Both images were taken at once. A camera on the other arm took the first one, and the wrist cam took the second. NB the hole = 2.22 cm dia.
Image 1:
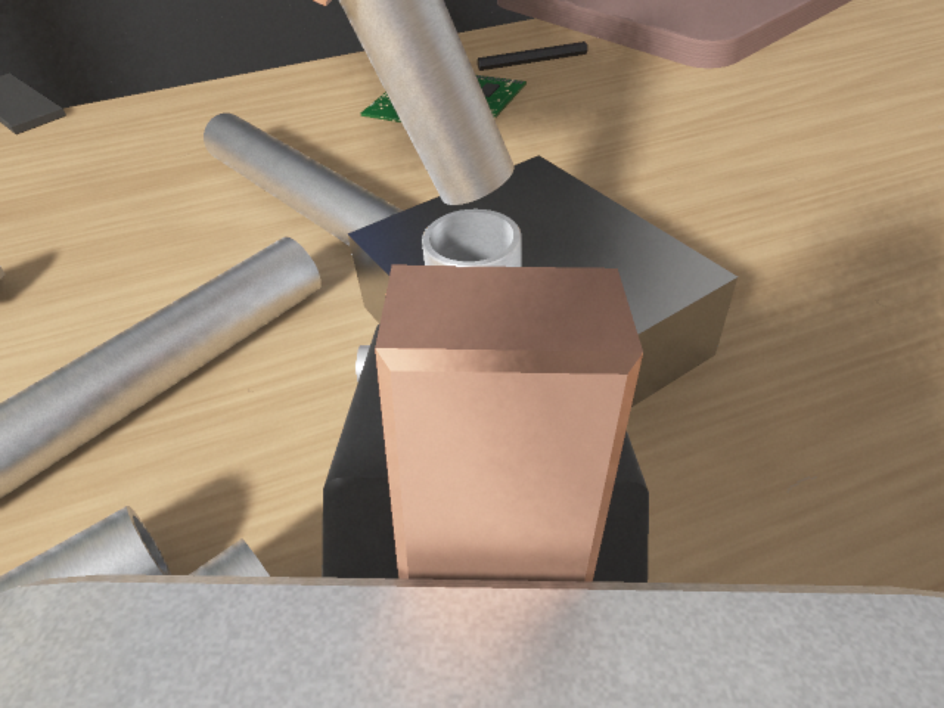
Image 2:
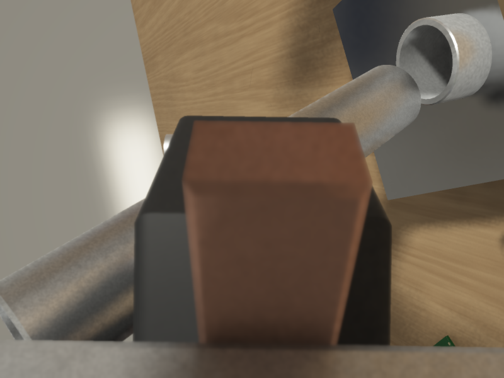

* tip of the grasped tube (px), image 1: [477, 181]
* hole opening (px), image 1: [471, 235]
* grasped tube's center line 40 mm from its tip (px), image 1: [406, 31]
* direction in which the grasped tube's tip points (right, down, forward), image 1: [0.41, 0.71, 0.58]
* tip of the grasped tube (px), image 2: [389, 97]
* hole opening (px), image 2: [424, 62]
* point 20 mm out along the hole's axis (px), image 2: [371, 72]
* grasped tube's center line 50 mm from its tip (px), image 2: [286, 165]
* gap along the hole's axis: 10 mm
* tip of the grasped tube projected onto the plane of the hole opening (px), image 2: [414, 92]
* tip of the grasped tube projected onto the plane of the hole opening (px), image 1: [479, 214]
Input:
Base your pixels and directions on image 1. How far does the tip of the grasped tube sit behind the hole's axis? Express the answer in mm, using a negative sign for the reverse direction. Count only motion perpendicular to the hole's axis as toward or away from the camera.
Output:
+10
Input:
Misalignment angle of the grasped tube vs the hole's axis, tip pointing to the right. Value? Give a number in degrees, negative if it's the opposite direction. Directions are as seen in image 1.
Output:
+21
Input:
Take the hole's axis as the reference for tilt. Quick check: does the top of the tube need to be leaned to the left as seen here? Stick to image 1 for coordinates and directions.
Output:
No.
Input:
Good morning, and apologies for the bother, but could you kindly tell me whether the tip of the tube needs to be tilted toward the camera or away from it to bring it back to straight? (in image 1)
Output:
Away
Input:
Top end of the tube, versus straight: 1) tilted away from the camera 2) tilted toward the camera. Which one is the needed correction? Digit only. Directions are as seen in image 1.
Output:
2
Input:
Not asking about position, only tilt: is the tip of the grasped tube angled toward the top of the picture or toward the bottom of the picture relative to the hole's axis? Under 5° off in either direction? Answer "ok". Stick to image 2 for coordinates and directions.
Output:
up
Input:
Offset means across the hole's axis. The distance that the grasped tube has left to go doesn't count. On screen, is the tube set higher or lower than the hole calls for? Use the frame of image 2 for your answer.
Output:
lower
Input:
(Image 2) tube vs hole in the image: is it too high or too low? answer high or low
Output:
low
